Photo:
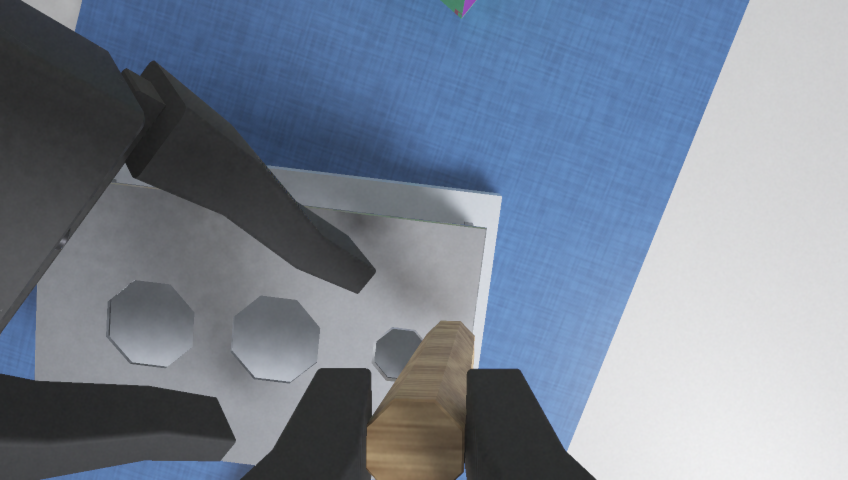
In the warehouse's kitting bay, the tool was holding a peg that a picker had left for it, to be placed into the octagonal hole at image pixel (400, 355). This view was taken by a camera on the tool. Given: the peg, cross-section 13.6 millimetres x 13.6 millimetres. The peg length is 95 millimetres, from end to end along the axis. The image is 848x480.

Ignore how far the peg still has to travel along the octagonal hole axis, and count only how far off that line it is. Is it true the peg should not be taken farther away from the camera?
No
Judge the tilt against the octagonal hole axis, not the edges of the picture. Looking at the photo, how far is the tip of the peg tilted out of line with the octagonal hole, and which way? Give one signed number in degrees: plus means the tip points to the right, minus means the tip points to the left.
5°
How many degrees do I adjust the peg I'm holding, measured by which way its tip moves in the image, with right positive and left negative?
-5°
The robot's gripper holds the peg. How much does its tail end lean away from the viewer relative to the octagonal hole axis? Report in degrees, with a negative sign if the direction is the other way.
-9
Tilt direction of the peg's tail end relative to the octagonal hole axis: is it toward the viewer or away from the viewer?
toward
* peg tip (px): x=450, y=344
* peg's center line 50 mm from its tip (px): x=437, y=381
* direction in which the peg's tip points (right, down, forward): [0.09, 0.01, 1.00]
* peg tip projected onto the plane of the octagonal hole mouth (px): x=449, y=330
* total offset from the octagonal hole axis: 17 mm
